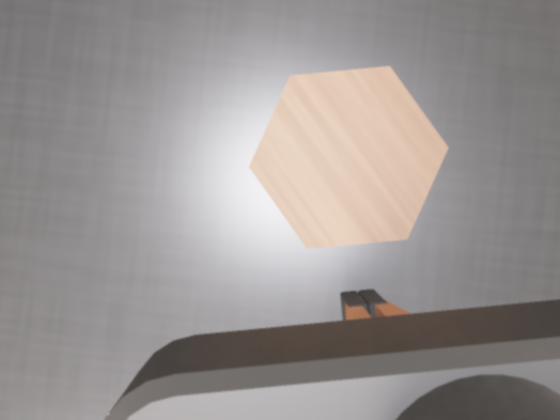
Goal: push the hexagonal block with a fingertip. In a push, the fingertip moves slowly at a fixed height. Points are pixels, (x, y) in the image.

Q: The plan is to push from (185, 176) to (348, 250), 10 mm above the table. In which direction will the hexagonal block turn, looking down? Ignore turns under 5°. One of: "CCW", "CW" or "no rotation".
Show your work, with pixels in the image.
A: In the image, it goes mostly right.
The center of mass is at (346, 158).
The push's line passes below the center of mass.
Pushing right, below the center of mass, turns it counterclockwise.
Answer: CCW
